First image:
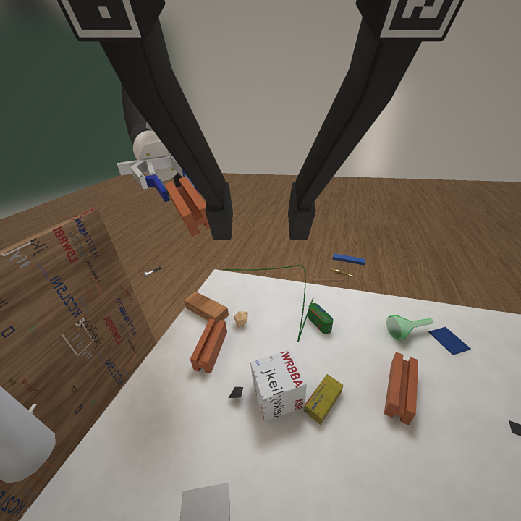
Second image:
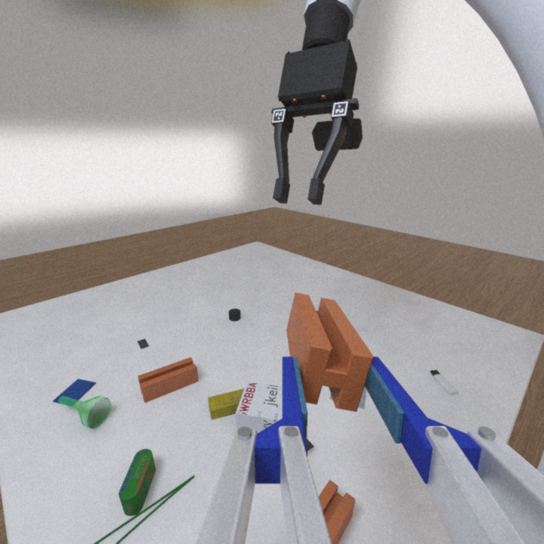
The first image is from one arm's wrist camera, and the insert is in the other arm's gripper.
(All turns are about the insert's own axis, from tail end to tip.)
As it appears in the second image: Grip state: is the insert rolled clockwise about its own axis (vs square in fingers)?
yes

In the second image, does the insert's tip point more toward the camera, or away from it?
away

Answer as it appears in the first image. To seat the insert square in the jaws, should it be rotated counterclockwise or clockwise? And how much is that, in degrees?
11° clockwise

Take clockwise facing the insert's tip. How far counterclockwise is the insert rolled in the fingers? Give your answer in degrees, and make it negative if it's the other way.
11
